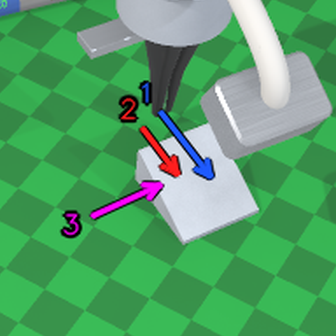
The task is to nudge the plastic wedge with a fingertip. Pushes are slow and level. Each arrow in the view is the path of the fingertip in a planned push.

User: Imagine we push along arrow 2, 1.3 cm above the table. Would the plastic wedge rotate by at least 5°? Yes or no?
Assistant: Yes
